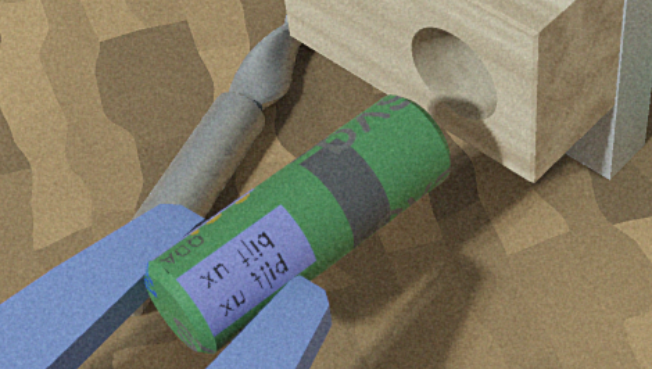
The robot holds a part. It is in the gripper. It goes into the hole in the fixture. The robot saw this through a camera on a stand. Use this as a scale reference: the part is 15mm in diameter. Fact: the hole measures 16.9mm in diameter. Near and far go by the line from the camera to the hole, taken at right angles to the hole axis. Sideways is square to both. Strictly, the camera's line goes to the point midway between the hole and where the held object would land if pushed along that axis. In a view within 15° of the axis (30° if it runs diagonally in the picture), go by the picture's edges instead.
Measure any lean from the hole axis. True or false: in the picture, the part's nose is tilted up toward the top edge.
False

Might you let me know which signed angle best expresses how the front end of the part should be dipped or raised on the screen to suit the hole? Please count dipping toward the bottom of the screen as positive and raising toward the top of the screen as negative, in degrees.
-5°

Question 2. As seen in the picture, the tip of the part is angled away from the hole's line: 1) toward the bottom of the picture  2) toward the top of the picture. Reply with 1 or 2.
1

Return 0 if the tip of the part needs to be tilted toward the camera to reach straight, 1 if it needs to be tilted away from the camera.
1

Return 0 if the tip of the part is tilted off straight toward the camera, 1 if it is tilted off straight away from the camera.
0

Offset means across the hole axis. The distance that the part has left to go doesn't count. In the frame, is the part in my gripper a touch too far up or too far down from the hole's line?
down

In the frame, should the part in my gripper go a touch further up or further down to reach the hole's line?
up

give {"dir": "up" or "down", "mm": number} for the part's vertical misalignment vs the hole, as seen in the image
{"dir": "down", "mm": 3.5}
